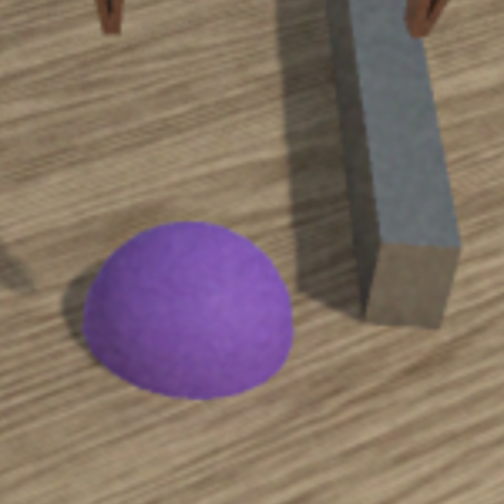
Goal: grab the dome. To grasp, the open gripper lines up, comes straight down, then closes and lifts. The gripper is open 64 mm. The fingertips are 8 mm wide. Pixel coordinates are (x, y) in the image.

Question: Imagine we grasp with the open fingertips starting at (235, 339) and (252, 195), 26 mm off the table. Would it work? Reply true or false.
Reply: false
